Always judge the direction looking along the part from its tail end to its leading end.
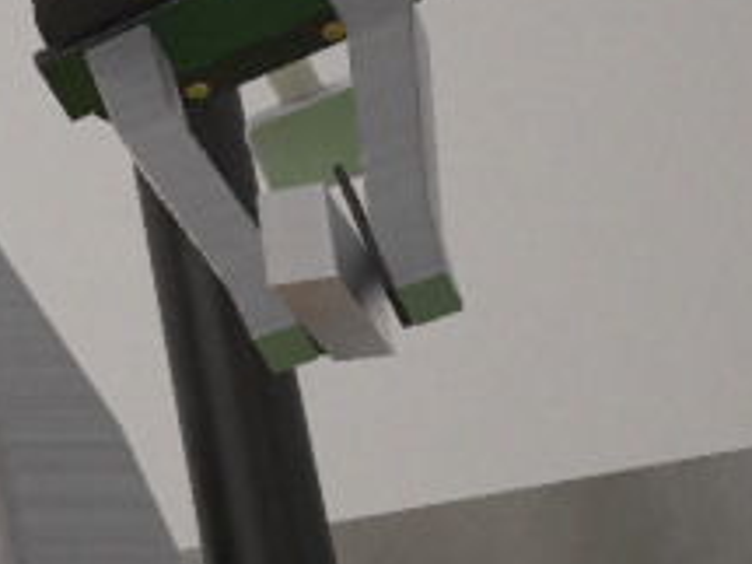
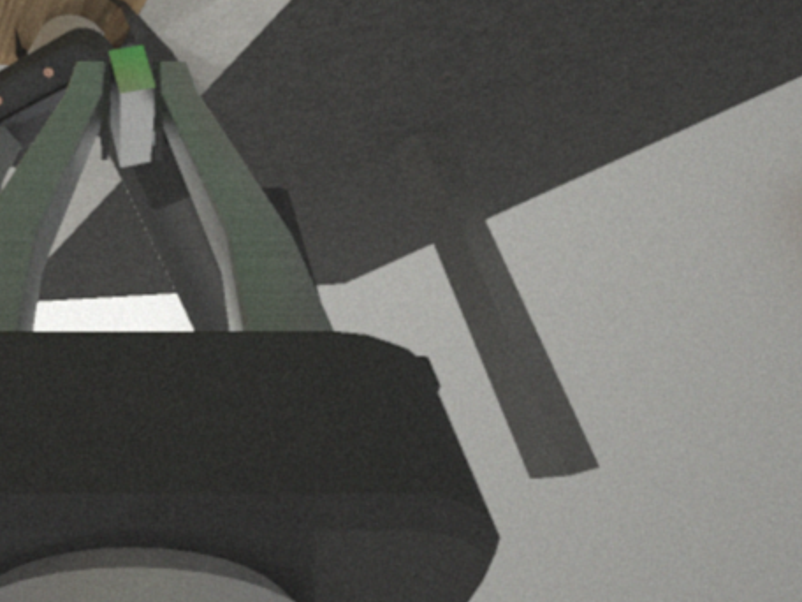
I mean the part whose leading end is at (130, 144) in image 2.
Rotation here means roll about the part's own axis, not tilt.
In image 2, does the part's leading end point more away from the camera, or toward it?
Away
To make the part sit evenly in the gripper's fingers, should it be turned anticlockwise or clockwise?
Clockwise
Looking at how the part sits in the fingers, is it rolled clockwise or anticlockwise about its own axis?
Anticlockwise
